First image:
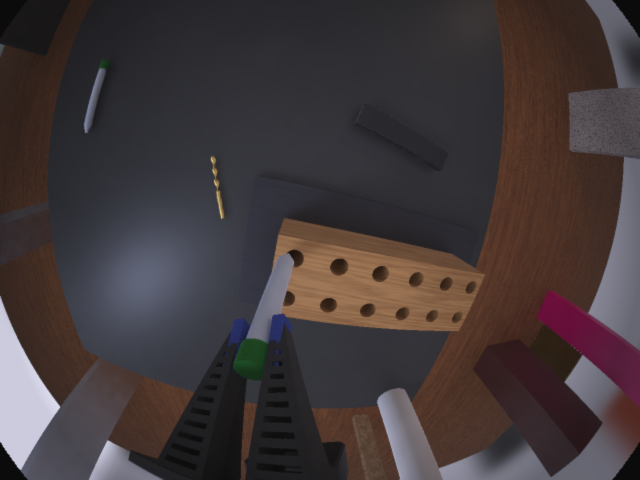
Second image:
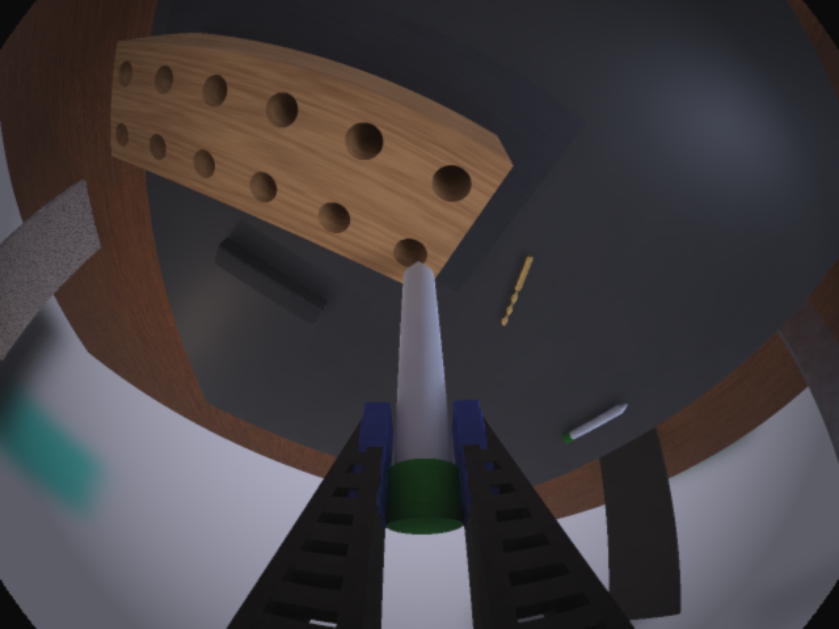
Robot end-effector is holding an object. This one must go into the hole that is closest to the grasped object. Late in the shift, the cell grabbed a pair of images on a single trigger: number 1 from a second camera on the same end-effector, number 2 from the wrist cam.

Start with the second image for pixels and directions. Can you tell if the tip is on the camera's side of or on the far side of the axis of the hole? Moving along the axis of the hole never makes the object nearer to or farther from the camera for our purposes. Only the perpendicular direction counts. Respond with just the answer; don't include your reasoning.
Far side

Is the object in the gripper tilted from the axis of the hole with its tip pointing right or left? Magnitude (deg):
Left, 7°

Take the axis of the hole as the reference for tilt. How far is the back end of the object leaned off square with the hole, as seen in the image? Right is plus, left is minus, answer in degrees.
7°

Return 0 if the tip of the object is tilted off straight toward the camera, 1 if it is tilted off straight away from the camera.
1

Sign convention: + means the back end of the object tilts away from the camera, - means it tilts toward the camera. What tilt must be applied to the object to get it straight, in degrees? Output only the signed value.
+8

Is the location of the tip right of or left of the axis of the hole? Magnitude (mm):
Right, 4.8 mm

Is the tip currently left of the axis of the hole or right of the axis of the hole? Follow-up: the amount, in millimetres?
Right, 4.8 mm
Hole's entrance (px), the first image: (294, 258)
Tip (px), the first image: (287, 255)
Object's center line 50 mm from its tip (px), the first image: (274, 294)
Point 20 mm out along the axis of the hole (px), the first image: (293, 268)
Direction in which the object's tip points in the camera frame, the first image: [0.04, -0.41, 0.91]
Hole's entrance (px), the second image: (410, 253)
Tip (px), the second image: (418, 264)
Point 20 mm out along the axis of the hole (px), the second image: (401, 281)
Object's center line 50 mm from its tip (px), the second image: (420, 342)
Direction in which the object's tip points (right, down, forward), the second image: [-0.01, -0.60, 0.80]
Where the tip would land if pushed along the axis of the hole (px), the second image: (418, 263)
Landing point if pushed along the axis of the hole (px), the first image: (287, 254)
